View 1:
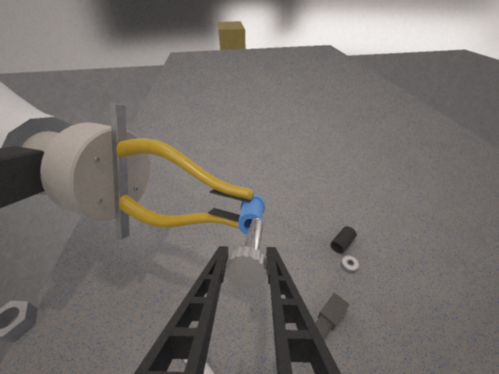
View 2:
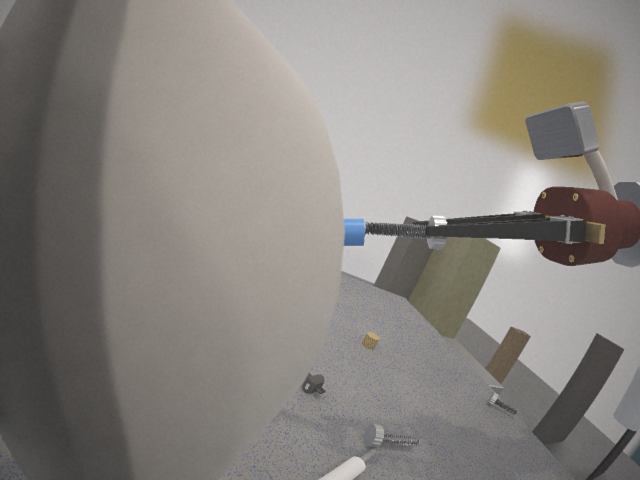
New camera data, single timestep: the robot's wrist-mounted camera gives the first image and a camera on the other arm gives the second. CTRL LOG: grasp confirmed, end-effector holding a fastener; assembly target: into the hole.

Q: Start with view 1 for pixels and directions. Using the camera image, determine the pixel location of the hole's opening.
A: (250, 224)
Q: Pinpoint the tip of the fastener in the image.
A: (257, 223)
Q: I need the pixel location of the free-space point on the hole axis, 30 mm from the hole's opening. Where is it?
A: (246, 251)
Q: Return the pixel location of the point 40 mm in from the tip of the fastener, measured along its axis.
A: (247, 265)
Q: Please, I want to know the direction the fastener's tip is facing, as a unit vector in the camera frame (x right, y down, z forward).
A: [0.15, -0.35, 0.93]
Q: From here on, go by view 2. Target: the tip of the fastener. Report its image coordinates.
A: (365, 228)
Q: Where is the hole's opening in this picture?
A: (363, 232)
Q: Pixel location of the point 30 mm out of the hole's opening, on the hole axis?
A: (415, 232)
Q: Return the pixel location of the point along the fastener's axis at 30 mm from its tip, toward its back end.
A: (416, 231)
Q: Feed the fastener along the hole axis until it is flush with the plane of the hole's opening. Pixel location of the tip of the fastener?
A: (362, 228)
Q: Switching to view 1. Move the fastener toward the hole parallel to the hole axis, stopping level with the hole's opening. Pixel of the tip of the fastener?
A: (257, 222)
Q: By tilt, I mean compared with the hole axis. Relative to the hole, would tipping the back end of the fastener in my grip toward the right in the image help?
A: Yes
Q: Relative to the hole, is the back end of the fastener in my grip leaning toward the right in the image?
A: No
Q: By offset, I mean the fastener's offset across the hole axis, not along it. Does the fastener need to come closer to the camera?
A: No.
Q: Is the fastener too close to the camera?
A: Yes.
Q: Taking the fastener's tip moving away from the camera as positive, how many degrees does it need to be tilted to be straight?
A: 3°
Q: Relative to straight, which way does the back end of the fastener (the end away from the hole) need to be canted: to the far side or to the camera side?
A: Camera side
